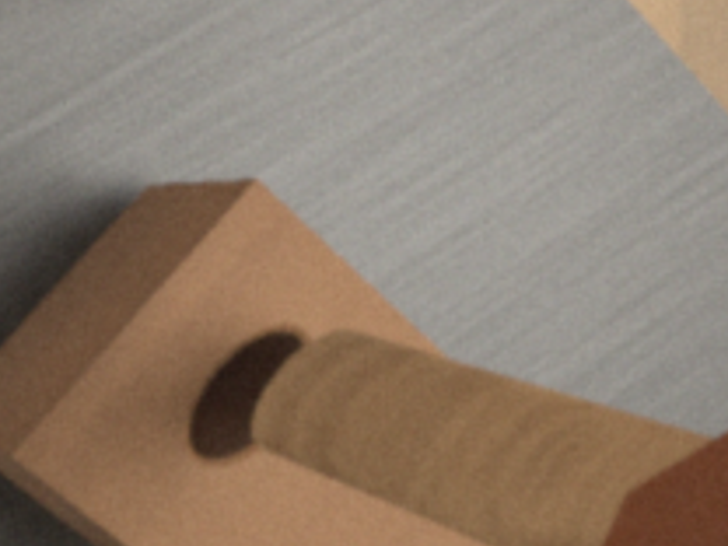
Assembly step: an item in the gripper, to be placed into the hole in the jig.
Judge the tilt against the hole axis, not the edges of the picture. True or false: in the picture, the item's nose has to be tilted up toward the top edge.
False
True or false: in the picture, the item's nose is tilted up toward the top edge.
True
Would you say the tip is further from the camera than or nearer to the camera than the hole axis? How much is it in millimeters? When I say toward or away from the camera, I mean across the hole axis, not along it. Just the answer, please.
0.7 mm further
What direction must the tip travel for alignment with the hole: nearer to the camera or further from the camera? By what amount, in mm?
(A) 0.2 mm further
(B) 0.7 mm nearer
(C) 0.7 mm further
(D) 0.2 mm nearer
B
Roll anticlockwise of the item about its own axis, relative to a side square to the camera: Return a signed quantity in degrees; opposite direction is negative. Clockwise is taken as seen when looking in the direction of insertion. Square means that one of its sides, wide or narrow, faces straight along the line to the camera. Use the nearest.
-23
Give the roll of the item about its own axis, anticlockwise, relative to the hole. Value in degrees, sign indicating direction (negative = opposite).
-2
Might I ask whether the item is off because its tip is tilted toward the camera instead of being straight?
Yes
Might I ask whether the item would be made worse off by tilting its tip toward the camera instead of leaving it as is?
Yes
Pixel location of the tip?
[306, 388]
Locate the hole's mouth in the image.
[250, 395]
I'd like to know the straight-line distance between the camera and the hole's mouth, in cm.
16.9 cm
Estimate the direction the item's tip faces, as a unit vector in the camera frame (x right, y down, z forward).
[-0.63, -0.20, 0.75]
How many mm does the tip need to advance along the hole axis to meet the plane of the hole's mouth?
10.5 mm
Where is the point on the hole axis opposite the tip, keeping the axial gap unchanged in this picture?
[293, 405]
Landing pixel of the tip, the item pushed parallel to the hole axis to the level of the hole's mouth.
[262, 379]
